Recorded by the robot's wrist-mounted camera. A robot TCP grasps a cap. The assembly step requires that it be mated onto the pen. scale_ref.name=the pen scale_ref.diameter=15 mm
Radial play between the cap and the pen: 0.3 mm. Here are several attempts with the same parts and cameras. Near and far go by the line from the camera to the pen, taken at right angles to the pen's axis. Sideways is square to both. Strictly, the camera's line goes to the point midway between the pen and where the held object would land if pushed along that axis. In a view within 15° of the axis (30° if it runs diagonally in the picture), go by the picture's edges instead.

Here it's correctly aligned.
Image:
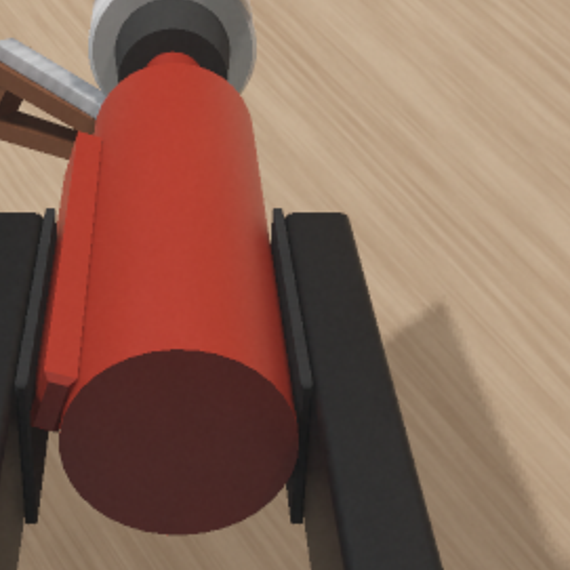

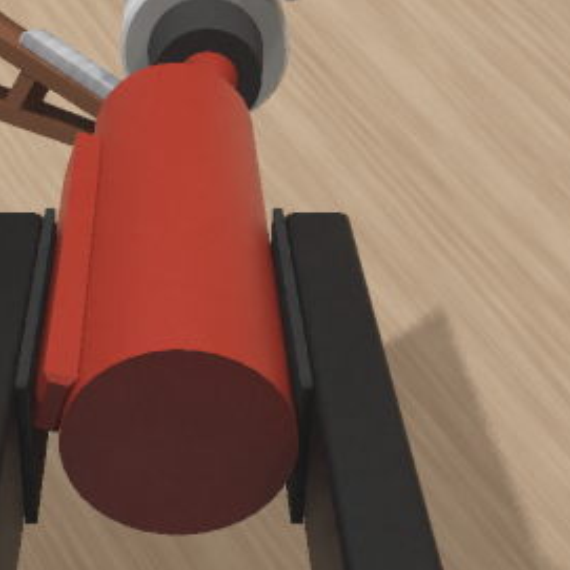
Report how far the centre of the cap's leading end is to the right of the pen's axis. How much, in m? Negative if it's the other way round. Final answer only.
-0.0042
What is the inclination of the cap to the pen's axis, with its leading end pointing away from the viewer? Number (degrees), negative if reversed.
0
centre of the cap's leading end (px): (173, 136)
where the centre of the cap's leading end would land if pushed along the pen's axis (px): (173, 100)
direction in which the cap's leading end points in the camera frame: [0.00, -0.50, 0.87]

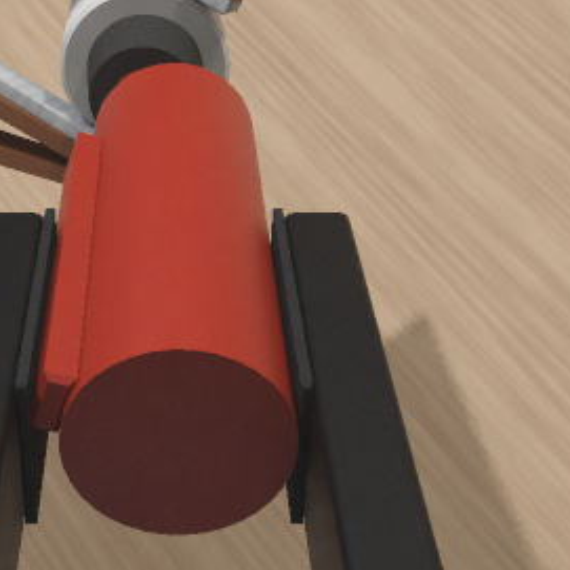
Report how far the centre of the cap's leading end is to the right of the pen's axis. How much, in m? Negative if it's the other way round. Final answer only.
0.0035
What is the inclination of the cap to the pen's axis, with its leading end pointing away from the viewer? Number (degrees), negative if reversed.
0
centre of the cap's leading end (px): (173, 136)
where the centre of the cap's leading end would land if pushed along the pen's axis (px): (173, 108)
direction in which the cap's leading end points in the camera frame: [0.00, -0.50, 0.87]

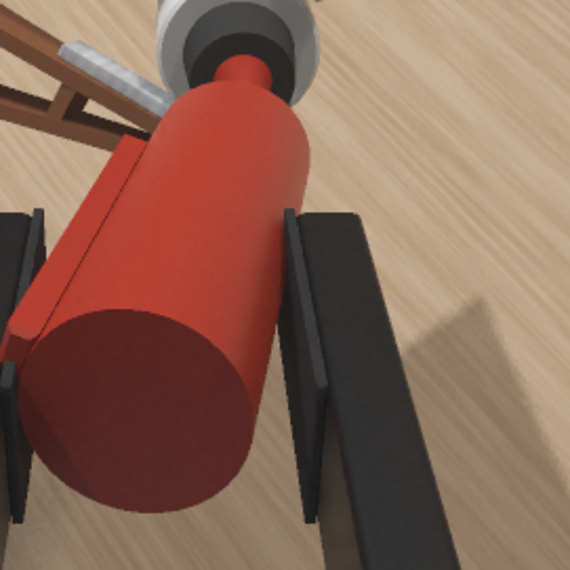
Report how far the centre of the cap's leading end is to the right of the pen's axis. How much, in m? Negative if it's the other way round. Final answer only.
-0.0024
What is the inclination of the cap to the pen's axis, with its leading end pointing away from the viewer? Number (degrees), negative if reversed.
7
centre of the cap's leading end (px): (231, 155)
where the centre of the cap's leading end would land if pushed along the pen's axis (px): (225, 102)
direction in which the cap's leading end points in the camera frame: [0.19, -0.41, 0.89]

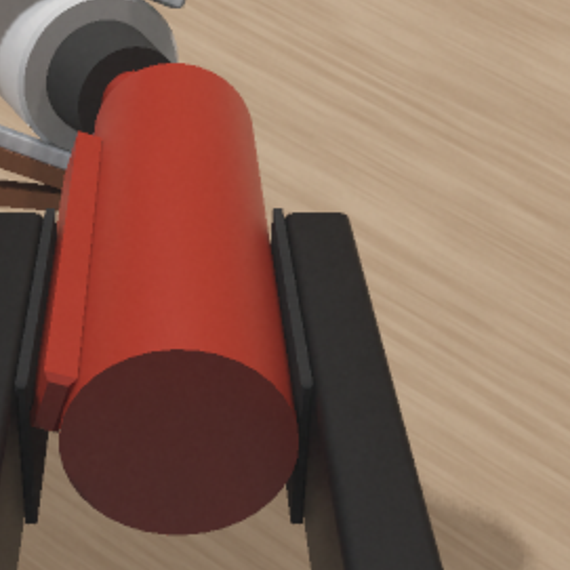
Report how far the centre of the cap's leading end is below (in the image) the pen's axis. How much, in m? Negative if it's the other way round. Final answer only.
-0.0001
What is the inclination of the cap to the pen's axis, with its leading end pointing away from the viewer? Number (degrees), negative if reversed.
16
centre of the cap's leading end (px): (173, 136)
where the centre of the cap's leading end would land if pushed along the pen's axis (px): (150, 117)
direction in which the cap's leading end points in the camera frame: [0.00, -0.50, 0.87]

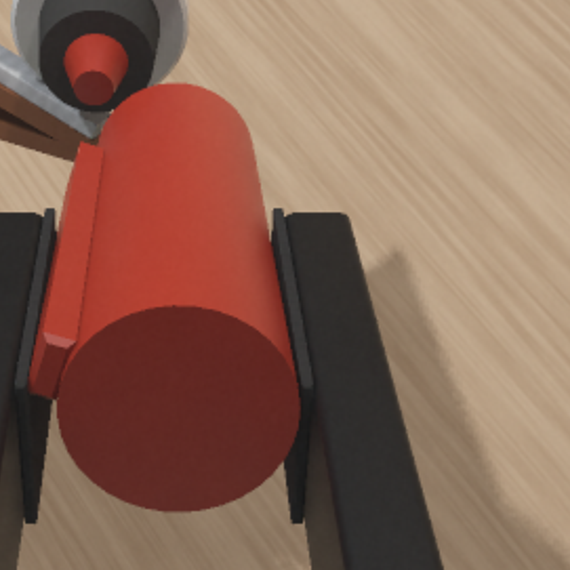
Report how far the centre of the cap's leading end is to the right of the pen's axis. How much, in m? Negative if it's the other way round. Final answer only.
0.0095
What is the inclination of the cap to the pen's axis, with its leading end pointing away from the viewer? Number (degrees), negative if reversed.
12
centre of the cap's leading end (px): (175, 157)
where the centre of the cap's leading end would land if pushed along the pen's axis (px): (175, 136)
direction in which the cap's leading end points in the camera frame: [0.00, -0.41, 0.91]

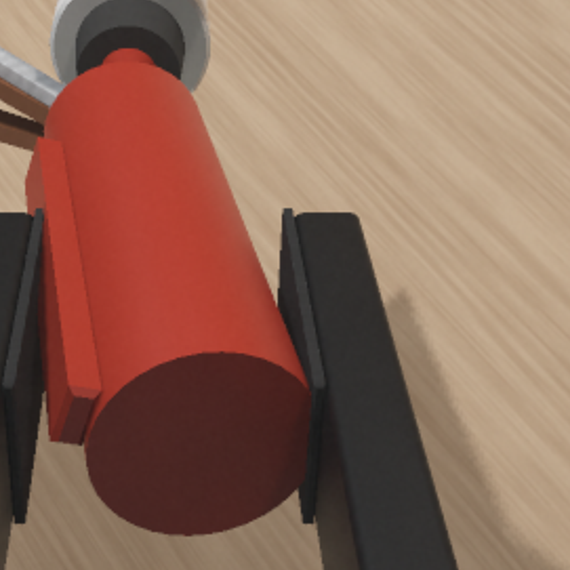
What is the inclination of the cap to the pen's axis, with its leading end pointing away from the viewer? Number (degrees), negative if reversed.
0
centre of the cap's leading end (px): (123, 134)
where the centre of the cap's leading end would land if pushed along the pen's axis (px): (127, 73)
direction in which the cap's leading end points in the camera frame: [-0.14, -0.51, 0.85]
